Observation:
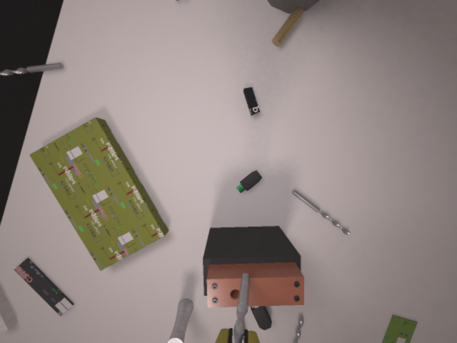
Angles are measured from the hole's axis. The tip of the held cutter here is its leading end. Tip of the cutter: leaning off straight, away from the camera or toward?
Away
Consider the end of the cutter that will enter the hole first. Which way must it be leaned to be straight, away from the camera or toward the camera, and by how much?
Toward the camera, 4.2°
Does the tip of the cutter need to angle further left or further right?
Further left
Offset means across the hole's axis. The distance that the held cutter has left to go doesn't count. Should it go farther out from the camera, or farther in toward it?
Farther out from the camera, 13.4 mm.
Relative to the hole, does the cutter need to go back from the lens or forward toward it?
Back from the lens, 13.4 mm.
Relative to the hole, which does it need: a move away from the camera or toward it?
away
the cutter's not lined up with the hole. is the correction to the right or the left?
to the left
